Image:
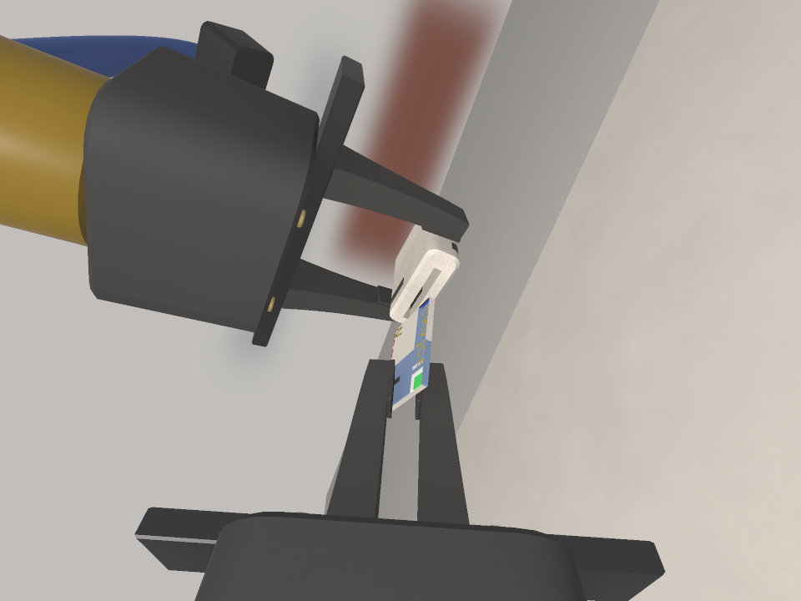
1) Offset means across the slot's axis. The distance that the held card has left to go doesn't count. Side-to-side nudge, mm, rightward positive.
2.4 mm

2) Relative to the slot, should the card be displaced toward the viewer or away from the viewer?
Toward the viewer

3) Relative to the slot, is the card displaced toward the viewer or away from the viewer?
Away from the viewer

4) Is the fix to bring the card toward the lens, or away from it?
Toward the lens, 4.6 mm.

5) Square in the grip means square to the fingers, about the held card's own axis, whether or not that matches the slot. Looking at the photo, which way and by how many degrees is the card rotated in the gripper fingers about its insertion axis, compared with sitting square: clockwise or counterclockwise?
clockwise, 27°

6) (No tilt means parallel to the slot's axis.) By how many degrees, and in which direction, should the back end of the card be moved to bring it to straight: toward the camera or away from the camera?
10°, toward the camera

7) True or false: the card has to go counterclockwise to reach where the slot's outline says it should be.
True.

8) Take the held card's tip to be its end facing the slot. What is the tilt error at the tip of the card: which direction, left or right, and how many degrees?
Right, 4°

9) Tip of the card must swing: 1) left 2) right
1
